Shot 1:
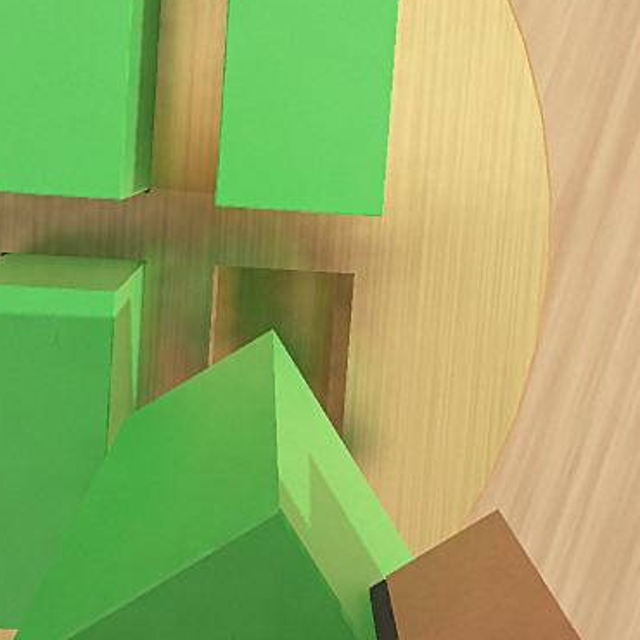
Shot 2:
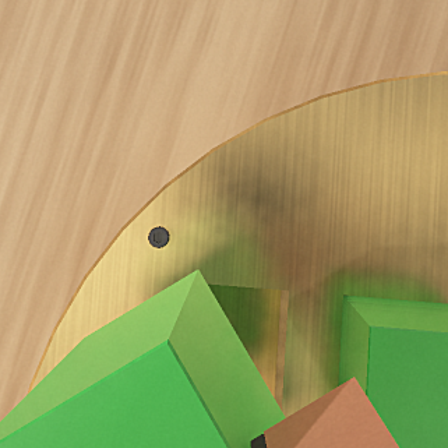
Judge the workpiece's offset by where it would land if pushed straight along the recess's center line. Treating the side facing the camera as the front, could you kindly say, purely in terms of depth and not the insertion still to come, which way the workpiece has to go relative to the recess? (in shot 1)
Toward the front
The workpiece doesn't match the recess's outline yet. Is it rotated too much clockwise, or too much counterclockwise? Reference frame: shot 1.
It's rotated too much counterclockwise.
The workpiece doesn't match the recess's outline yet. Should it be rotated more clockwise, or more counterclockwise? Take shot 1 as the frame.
It should be rotated more clockwise.
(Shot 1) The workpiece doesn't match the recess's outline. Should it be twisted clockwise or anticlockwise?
clockwise
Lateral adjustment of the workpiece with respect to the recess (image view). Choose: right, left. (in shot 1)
Left
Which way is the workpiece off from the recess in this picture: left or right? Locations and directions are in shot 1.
right
